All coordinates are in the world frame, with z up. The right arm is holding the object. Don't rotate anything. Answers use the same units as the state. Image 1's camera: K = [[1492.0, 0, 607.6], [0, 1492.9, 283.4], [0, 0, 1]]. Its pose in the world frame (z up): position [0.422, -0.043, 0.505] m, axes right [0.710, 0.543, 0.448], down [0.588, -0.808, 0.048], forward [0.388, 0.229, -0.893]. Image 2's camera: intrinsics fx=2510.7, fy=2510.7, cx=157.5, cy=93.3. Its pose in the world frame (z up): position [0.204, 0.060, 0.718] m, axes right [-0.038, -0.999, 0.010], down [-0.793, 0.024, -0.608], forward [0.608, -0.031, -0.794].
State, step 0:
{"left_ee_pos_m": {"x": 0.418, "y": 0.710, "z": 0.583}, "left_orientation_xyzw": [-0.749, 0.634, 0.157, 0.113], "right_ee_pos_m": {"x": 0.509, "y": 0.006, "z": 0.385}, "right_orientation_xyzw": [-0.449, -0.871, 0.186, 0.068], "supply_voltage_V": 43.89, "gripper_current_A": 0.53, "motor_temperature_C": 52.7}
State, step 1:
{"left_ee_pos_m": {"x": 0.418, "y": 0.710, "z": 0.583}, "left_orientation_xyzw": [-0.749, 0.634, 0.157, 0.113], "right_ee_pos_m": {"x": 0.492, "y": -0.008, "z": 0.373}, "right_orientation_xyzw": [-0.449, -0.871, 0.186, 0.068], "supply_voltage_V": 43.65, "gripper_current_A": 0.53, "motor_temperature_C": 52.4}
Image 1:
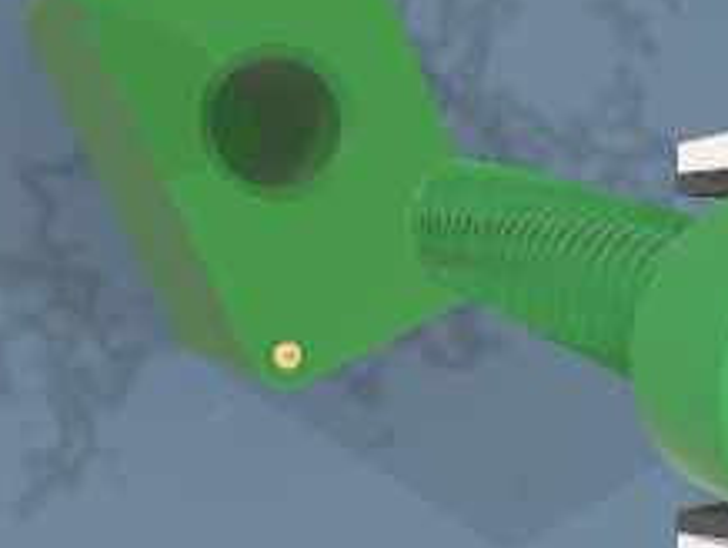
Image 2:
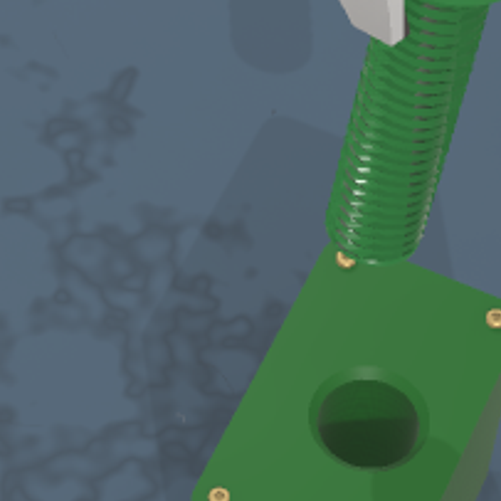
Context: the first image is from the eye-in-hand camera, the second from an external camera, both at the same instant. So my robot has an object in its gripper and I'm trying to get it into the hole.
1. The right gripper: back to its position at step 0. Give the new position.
{"x": 0.509, "y": 0.006, "z": 0.385}
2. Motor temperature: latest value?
52.4 C
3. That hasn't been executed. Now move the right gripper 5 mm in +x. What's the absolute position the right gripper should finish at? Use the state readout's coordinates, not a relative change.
{"x": 0.497, "y": -0.008, "z": 0.373}
